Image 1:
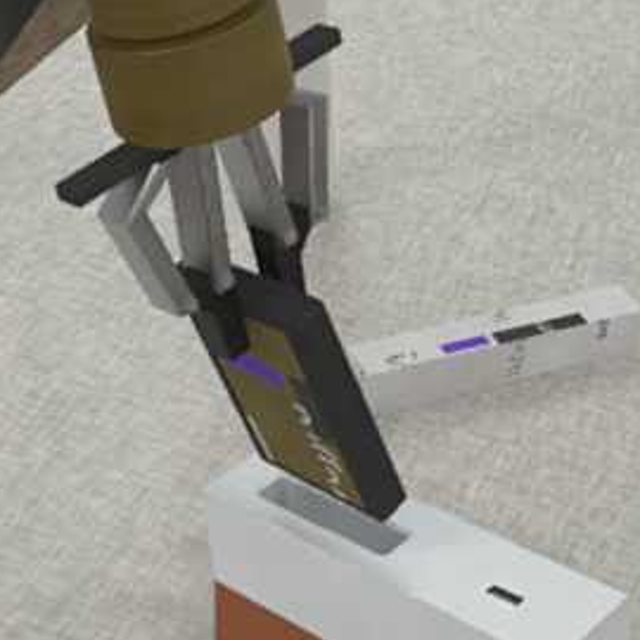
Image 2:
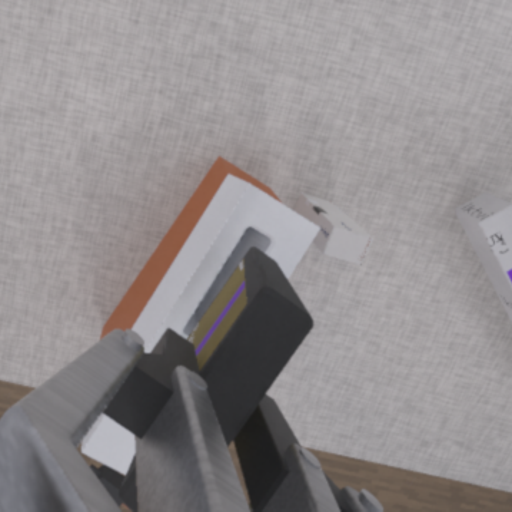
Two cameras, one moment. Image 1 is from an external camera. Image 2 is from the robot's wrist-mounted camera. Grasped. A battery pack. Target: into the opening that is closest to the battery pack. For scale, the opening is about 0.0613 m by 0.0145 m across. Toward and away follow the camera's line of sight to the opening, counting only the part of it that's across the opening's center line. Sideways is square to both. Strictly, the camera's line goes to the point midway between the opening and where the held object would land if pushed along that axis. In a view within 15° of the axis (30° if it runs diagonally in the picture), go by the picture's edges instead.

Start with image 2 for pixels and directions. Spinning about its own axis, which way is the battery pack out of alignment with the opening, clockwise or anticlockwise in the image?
It's out clockwise.
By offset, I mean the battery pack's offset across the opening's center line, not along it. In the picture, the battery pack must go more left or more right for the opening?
More right
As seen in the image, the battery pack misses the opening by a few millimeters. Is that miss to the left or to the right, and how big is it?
To the left, 6.1 mm
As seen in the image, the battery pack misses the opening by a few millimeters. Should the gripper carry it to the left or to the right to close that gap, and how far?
To the right, 6.1 mm
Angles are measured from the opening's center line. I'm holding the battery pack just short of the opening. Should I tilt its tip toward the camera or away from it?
Toward the camera.
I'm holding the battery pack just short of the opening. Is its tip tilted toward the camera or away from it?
Away from the camera.
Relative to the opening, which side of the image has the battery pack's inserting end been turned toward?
Right
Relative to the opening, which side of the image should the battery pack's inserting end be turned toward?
Left
